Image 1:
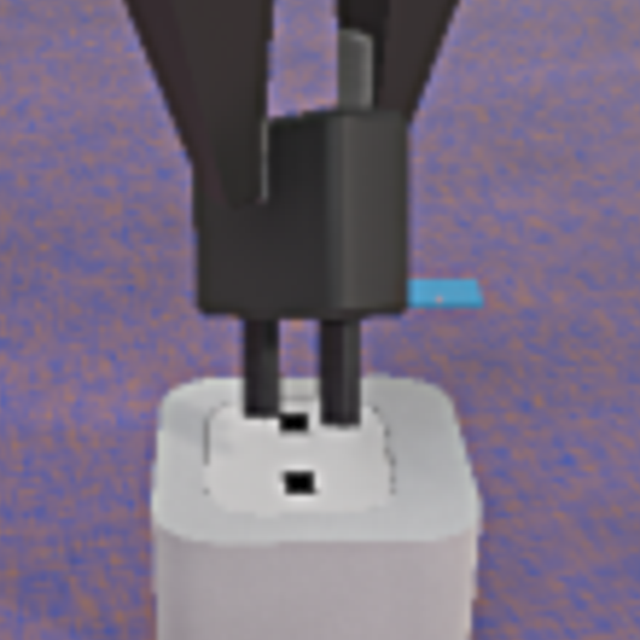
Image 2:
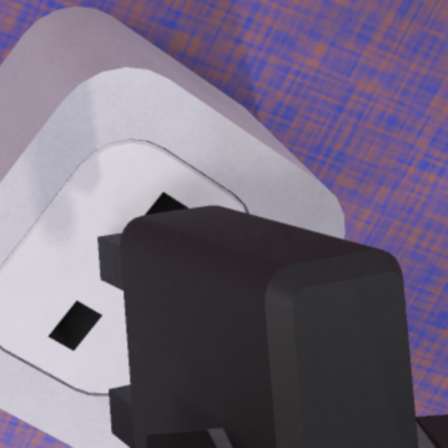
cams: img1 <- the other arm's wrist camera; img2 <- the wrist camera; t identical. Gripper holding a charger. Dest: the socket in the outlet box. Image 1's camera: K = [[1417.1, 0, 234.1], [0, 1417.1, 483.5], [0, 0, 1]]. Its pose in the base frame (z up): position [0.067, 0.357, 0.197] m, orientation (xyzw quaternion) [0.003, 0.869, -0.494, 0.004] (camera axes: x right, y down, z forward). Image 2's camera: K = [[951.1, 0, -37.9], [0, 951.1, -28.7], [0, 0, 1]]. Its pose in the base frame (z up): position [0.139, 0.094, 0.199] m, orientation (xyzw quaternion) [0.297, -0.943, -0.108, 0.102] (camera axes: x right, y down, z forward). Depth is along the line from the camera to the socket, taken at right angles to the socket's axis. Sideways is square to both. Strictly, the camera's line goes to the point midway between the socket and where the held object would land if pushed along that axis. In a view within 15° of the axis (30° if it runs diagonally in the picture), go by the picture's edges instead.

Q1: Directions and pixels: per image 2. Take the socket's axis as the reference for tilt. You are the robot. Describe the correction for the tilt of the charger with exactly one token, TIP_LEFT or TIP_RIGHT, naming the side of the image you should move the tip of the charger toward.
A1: TIP_RIGHT
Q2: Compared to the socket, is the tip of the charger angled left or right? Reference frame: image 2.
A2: Left.
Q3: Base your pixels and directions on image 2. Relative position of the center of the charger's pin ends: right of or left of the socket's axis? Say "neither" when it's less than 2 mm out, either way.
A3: left
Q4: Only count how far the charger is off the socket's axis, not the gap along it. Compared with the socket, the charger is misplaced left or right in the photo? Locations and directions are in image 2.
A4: Left
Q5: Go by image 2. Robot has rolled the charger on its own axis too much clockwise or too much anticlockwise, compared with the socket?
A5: anticlockwise
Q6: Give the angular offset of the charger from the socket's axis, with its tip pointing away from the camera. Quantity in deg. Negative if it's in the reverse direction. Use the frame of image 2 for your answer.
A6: 12.3
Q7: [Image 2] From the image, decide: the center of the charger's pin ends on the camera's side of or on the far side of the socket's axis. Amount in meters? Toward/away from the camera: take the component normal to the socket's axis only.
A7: far side, 0.0026 m
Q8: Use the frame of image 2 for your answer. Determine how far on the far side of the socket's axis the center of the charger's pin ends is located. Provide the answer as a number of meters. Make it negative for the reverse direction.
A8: 0.0026
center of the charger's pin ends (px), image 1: (299, 423)
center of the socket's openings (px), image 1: (296, 451)
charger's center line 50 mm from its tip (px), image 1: (295, 123)
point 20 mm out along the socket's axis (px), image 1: (298, 349)
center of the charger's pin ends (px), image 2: (114, 331)
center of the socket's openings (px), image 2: (117, 272)
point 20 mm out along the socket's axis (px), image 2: (159, 356)
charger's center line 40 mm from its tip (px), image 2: (294, 435)
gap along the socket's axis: 0.0084 m
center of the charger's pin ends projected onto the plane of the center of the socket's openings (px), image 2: (99, 297)
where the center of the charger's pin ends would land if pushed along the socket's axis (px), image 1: (299, 465)
